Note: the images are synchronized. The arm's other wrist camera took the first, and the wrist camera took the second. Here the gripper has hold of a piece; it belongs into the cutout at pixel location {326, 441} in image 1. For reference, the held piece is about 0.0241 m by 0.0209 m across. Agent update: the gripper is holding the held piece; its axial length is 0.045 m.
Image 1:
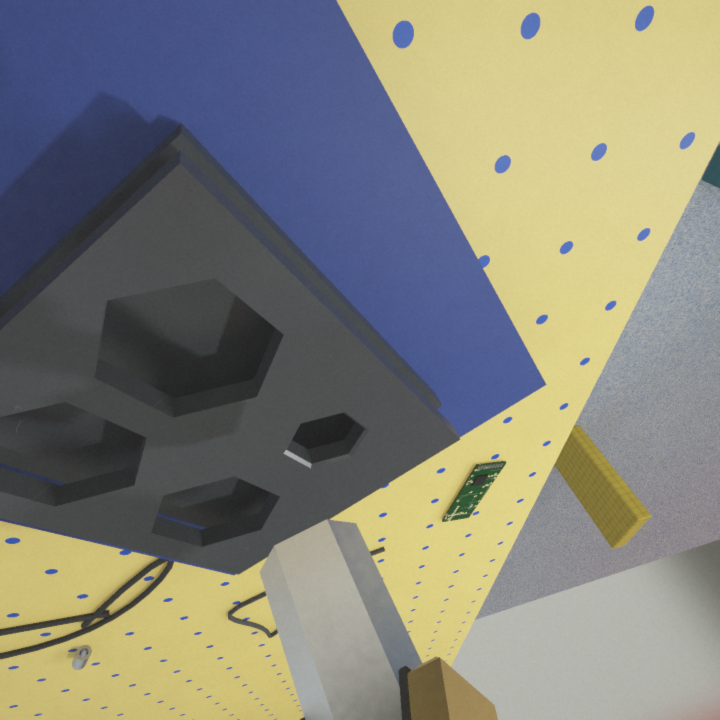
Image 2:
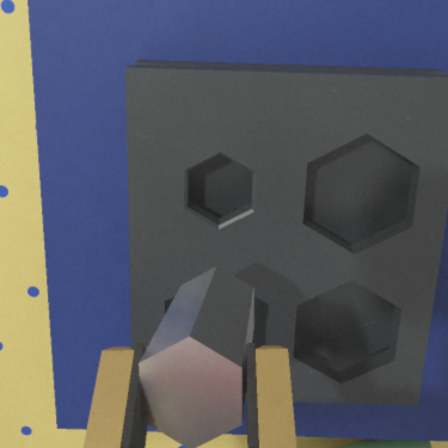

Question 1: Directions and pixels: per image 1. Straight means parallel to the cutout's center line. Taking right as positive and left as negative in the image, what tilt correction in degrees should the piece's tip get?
10°
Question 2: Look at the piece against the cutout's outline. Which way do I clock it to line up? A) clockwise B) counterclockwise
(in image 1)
A
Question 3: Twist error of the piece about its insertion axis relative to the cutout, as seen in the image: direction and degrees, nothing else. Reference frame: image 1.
counterclockwise 3°
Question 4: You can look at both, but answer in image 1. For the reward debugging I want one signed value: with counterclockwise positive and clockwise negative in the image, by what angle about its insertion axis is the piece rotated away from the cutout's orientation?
3°
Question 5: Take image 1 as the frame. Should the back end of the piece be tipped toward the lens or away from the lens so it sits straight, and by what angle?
Toward the lens, 6°
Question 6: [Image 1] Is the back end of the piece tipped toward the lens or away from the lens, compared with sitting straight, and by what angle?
Away from the lens, 6°
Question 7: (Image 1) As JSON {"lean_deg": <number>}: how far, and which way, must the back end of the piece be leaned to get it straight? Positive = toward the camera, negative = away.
{"lean_deg": 6}
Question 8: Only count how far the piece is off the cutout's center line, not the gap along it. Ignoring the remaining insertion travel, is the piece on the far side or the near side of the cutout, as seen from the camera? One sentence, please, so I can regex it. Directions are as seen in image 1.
It is on the near side.
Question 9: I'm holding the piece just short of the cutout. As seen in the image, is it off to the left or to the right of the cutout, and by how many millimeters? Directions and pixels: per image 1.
To the left, 11 mm
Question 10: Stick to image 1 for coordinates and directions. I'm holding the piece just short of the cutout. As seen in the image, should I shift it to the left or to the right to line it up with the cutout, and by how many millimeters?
To the right, 11 mm
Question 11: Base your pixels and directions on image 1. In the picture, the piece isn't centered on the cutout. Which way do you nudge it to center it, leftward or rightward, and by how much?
Rightward, 11 mm
